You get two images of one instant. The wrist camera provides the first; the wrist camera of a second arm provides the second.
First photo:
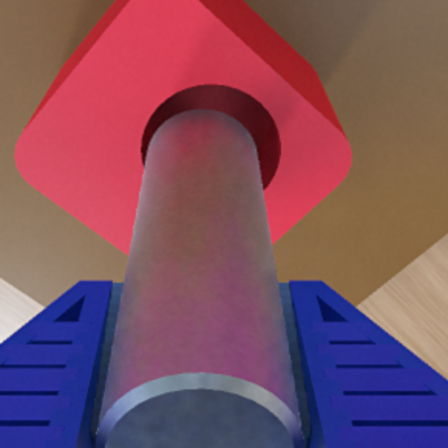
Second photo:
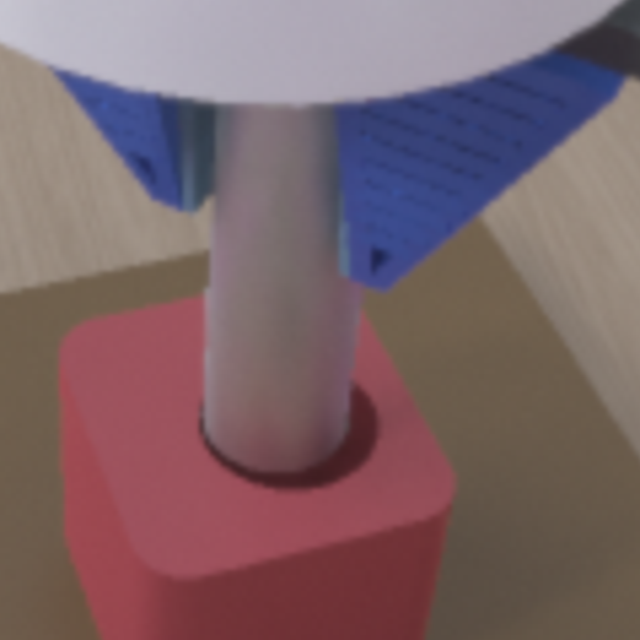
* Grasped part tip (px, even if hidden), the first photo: [202, 159]
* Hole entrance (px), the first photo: [210, 152]
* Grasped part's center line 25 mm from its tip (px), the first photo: [201, 233]
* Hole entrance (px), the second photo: [288, 421]
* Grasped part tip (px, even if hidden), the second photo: [274, 422]
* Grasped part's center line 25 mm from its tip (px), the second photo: [286, 282]
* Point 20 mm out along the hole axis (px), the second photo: [299, 311]
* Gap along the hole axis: 0.2 mm
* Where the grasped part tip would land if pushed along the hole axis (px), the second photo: [274, 423]
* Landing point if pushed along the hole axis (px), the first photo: [202, 159]

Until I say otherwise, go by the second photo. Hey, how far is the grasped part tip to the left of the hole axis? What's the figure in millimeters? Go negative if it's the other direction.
+1.9

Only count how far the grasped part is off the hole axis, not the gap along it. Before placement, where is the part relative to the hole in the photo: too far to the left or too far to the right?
It's too far to the left.

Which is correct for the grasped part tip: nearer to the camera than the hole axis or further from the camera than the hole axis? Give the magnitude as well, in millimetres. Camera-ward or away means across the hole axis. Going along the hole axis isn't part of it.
Nearer, 0.6 mm
